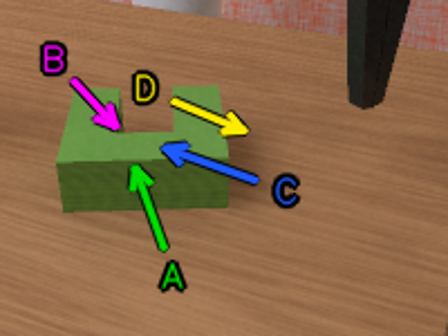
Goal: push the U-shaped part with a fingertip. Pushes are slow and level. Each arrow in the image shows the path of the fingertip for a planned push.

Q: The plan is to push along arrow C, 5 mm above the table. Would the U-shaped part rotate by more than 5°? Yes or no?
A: Yes
